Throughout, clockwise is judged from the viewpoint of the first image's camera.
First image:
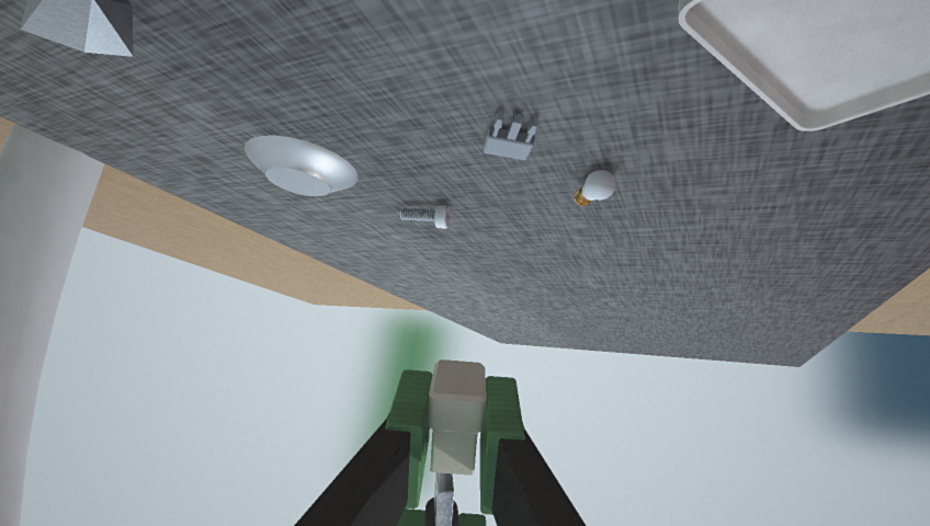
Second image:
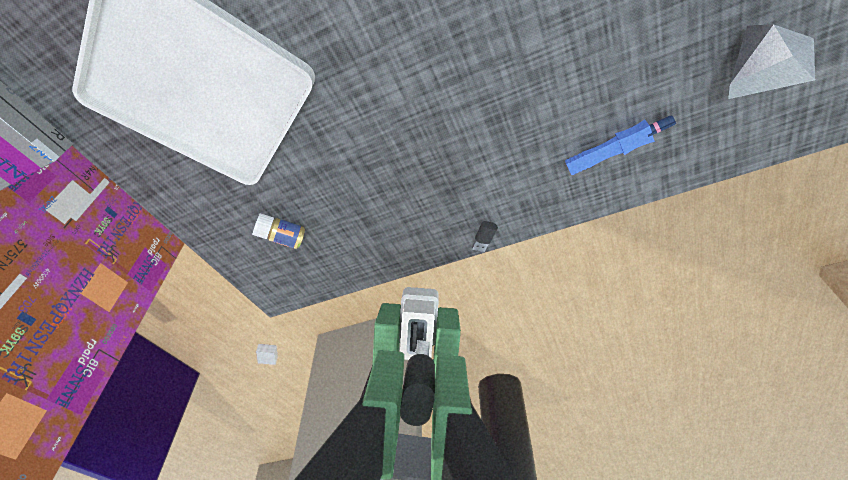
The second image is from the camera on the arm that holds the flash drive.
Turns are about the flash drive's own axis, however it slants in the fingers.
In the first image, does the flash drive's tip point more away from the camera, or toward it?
Toward
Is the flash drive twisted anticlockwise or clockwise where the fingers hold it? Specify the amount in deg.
7° anticlockwise
